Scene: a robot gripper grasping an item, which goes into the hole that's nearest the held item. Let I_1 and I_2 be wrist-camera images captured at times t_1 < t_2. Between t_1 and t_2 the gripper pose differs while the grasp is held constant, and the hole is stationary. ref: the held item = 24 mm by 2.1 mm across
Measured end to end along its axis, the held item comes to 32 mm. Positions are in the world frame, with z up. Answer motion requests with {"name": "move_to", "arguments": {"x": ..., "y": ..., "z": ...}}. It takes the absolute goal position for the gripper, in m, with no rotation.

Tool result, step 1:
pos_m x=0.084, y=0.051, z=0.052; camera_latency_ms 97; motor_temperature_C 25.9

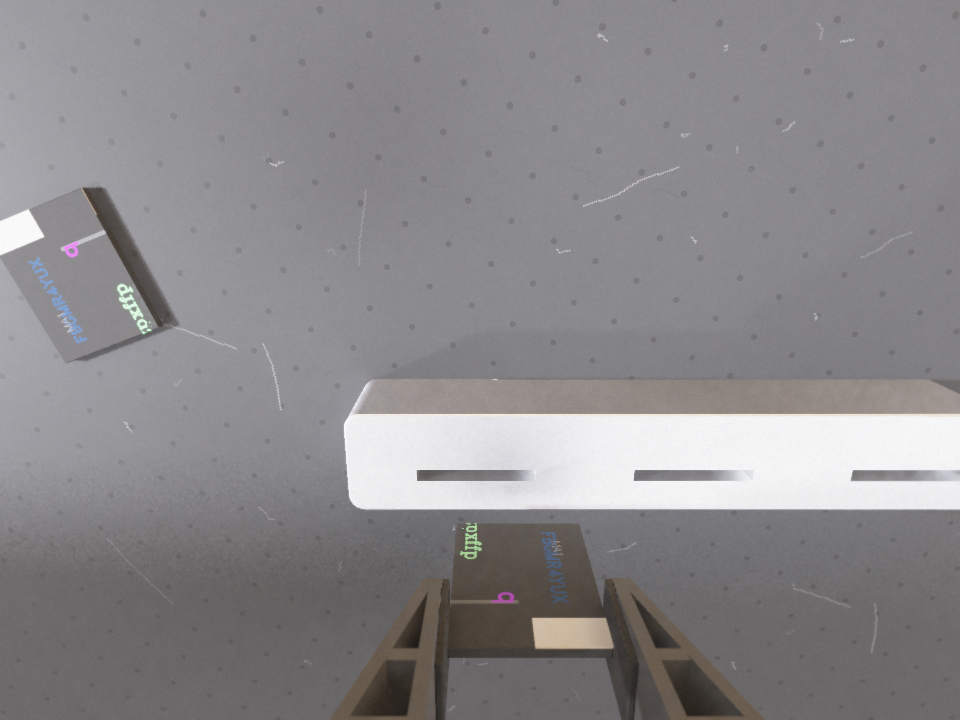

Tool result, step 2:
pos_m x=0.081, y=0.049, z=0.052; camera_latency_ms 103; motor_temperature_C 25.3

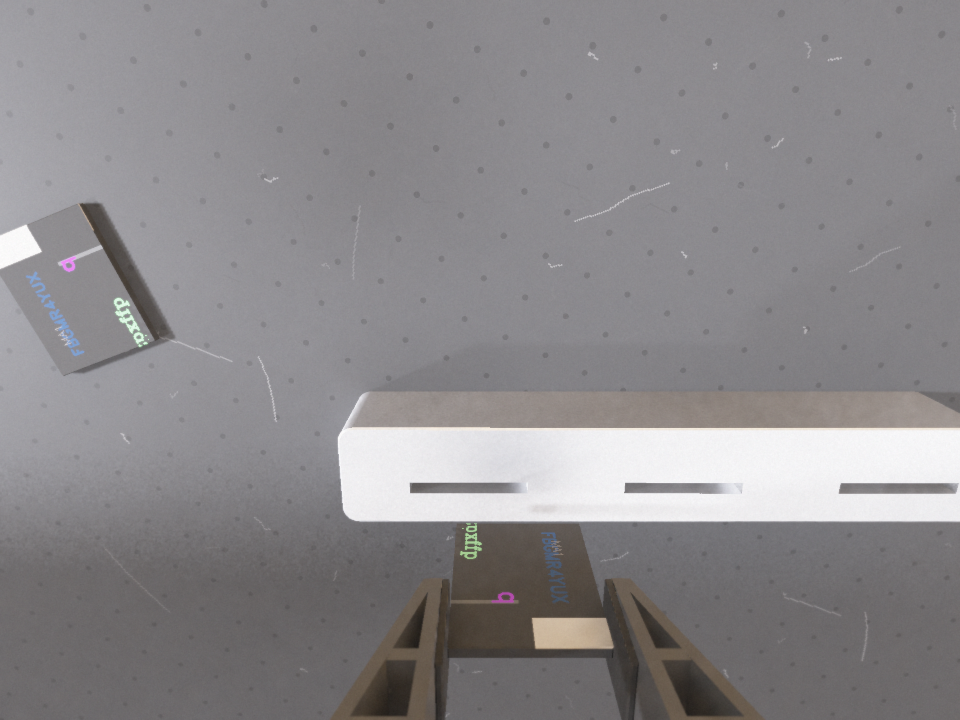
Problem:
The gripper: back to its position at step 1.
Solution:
{"name": "move_to", "arguments": {"x": 0.084, "y": 0.051, "z": 0.052}}
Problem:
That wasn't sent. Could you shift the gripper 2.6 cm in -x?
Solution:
{"name": "move_to", "arguments": {"x": 0.055, "y": 0.049, "z": 0.052}}
